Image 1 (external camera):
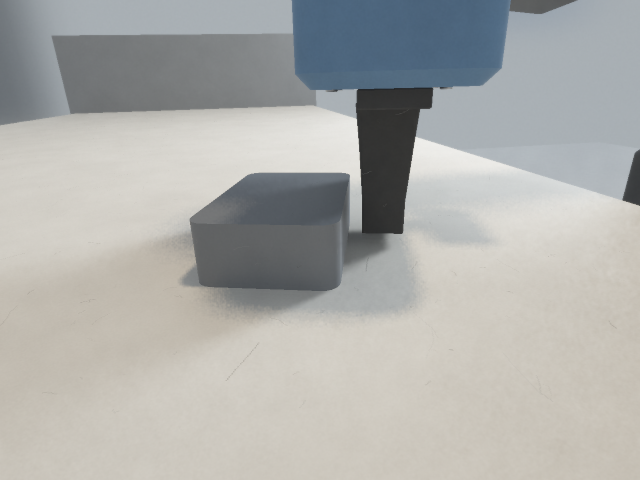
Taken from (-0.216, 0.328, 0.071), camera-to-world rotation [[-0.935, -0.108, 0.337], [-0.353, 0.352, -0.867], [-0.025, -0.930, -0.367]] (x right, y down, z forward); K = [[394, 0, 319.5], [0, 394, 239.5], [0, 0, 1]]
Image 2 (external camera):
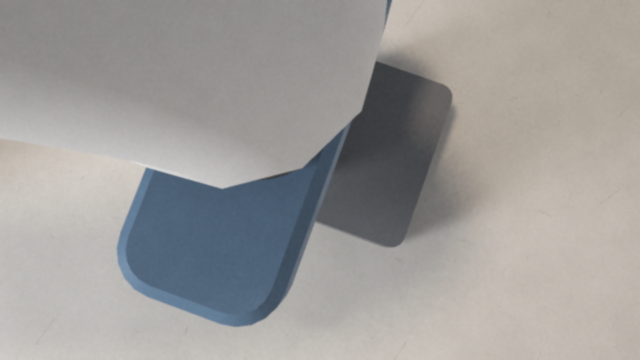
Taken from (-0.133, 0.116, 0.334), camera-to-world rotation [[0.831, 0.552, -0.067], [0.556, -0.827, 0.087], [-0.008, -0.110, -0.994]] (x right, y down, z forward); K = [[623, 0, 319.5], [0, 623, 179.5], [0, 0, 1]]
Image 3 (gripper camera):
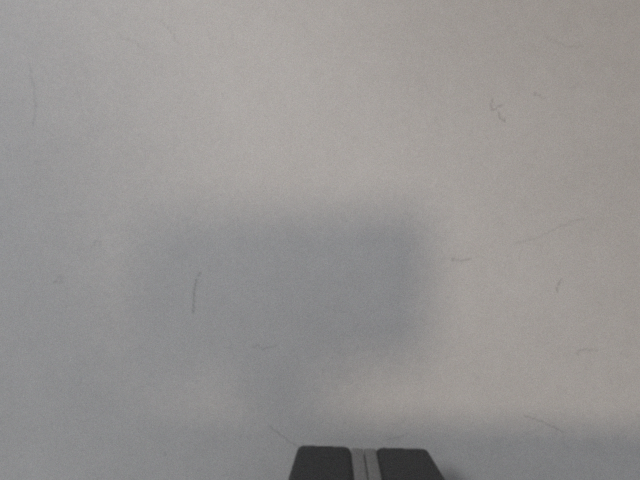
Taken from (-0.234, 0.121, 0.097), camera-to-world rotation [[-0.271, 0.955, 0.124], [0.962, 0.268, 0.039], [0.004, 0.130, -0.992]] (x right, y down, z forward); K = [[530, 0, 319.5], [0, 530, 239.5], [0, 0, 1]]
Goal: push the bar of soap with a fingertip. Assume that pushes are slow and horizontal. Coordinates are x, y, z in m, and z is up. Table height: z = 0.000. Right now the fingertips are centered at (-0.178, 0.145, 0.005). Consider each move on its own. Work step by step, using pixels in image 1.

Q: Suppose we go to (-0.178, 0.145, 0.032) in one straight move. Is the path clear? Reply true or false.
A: Path of the gripper's tip: (381, 224) to (383, 170)
Height above the table: 0.005 m to 0.032 m
Nothing is in the way.
Answer: true

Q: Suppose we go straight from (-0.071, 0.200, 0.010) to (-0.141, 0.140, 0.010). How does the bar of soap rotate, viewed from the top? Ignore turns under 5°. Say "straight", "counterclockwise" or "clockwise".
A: Center of mass: (285, 219)
Path: (125, 231) to (314, 207)
Looking along the push, its line passes 0.022 m left of the center of mass.
Pushing on the left turns it clockwise.
Answer: clockwise

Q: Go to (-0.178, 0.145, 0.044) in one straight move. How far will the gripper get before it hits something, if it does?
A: Path of the gripper's tip: (381, 224) to (384, 145)
Height above the table: 0.005 m to 0.044 m
Nothing is in the way.
Answer: All the way

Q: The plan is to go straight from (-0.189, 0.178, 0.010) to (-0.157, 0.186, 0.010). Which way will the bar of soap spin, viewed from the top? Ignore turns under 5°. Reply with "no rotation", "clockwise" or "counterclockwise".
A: Center of mass: (285, 219)
Path: (390, 242) to (310, 240)
Looking along the push, its line passes 0.019 m left of the center of mass.
Pushing on the left turns it clockwise.
Answer: clockwise

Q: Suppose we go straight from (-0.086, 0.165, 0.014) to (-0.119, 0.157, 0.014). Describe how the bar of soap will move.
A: Center of mass: (285, 219)
Path: (199, 205) to (261, 205)
Looking along the push, its line passes 0.018 m left of the center of mass.
Pushing on the left turns it clockwise.
Answer: It slides, and turns clockwise by about 10° (seen from above).
